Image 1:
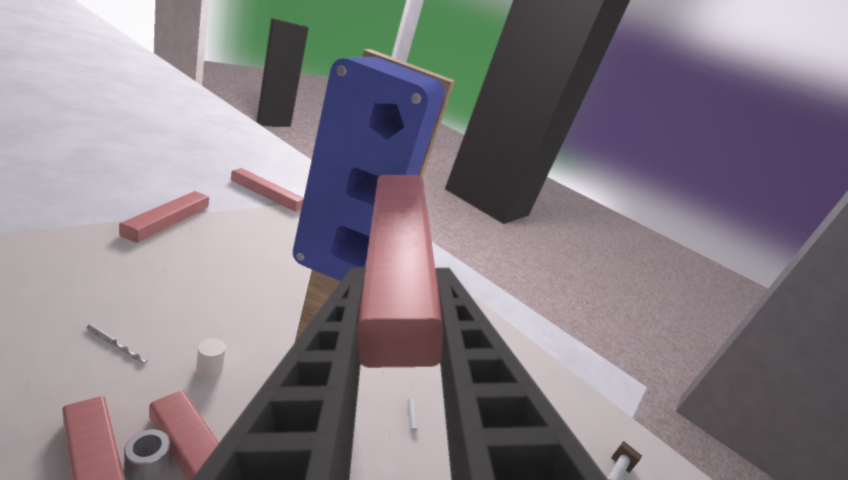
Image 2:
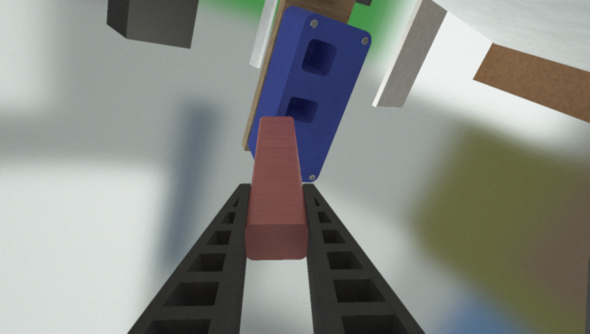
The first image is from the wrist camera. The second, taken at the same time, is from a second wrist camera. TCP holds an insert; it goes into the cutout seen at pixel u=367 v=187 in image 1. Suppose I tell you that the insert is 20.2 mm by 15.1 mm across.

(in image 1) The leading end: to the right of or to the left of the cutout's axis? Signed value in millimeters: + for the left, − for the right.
-20.6
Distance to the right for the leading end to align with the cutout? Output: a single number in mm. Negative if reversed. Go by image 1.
-20.6
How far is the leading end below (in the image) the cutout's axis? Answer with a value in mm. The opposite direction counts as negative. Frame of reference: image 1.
-3.7
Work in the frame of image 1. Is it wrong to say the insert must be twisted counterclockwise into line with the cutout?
Yes
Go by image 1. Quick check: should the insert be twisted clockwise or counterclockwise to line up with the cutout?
clockwise
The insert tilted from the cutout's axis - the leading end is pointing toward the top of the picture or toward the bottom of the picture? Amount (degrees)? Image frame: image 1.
Up, 4°
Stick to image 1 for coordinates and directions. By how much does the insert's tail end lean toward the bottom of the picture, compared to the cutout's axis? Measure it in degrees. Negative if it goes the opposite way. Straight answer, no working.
+4
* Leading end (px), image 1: [400, 191]
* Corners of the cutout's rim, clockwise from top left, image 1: [351, 165], [391, 181], [382, 209], [344, 194]
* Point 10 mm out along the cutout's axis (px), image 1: [360, 193]
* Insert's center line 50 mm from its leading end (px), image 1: [400, 243]
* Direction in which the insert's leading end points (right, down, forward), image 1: [-0.05, -0.46, 0.89]
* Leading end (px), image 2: [276, 128]
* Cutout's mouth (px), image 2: [301, 110]
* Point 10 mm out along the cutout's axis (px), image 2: [307, 116]
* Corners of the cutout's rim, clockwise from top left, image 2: [291, 95], [319, 102], [311, 123], [283, 118]
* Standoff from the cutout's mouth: 13.8 mm
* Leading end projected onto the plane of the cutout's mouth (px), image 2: [271, 119]
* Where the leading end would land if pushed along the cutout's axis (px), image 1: [408, 182]
